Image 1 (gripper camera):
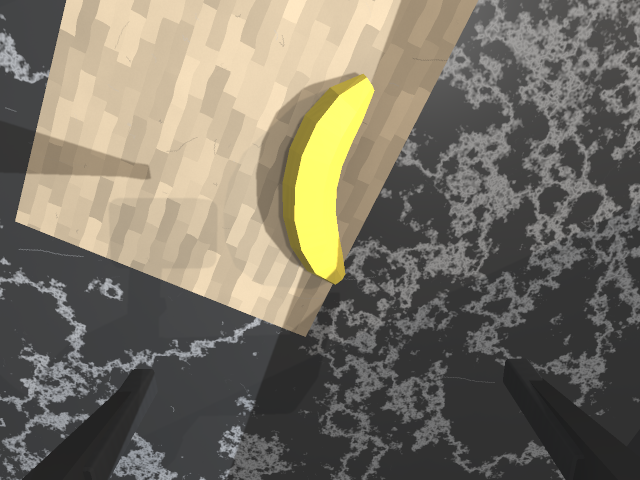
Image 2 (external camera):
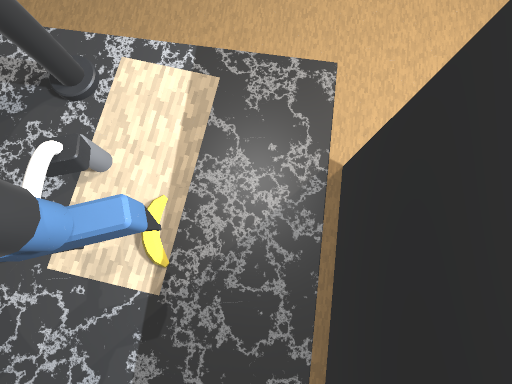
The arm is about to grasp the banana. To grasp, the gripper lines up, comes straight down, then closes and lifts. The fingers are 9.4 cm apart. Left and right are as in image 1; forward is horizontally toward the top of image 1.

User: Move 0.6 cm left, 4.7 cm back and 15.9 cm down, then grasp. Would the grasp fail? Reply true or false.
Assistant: true

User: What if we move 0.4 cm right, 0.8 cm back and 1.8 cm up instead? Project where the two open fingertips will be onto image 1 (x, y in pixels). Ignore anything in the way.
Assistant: (150, 455) and (546, 444)

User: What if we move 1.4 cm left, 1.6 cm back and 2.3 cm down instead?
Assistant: (145, 375) and (426, 367)
